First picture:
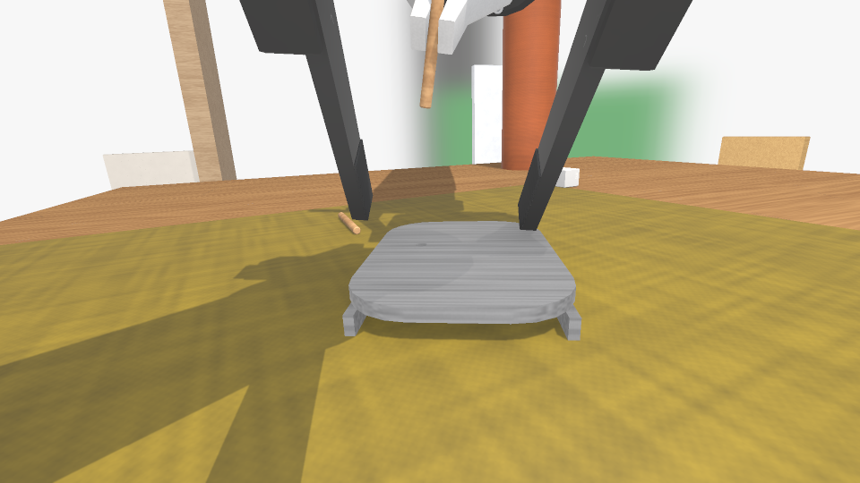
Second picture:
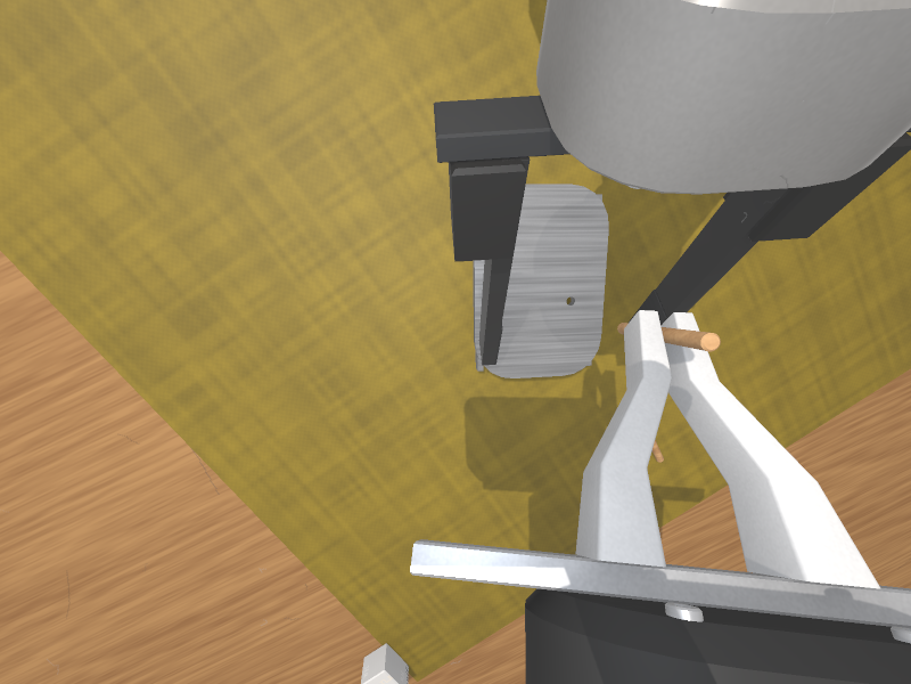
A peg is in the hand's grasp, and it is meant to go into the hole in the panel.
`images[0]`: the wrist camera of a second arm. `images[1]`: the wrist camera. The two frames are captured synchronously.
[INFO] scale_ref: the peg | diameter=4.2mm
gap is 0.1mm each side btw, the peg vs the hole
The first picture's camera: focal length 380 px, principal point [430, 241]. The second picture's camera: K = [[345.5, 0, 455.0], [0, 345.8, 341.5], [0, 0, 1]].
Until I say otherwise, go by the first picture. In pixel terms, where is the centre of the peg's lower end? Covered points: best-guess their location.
[425, 107]
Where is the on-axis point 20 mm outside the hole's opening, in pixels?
[419, 193]
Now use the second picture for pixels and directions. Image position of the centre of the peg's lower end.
[622, 328]
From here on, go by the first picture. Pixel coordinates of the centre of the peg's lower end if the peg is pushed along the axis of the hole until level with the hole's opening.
[430, 240]
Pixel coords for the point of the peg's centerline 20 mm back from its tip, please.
[432, 47]
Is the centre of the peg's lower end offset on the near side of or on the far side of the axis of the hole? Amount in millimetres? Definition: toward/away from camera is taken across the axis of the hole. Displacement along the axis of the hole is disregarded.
4.8 mm to the far side
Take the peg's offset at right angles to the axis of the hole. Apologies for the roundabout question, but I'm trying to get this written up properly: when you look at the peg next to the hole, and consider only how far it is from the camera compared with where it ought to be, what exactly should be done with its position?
Move it closer to the camera
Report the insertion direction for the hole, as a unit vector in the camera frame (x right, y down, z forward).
[0.04, 0.96, 0.28]
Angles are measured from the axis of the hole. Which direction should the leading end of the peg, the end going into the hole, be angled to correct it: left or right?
right
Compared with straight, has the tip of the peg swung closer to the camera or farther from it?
farther
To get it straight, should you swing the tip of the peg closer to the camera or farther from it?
closer
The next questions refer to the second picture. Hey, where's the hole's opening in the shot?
[570, 301]
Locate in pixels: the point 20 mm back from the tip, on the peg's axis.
[650, 332]
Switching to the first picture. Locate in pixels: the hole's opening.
[421, 244]
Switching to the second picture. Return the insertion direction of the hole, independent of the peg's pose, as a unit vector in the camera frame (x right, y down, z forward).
[-0.11, -0.20, 0.97]
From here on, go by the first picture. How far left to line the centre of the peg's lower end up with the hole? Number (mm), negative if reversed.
3.5
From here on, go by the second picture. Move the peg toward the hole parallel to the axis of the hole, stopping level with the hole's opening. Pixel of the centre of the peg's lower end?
[564, 311]
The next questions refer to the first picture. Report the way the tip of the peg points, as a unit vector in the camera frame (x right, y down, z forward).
[-0.13, 0.91, 0.39]
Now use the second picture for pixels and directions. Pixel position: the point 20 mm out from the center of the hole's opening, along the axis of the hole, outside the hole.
[590, 305]
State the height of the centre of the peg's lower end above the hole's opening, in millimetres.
50.7
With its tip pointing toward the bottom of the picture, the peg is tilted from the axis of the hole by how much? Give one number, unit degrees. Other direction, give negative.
3
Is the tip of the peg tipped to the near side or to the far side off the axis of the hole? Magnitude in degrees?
11 degrees to the far side
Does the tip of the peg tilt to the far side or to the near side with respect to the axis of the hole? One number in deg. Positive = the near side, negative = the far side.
-11
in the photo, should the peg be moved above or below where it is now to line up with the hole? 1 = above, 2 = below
1
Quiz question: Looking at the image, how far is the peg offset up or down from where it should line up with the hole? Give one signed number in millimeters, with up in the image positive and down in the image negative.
-5.8 mm
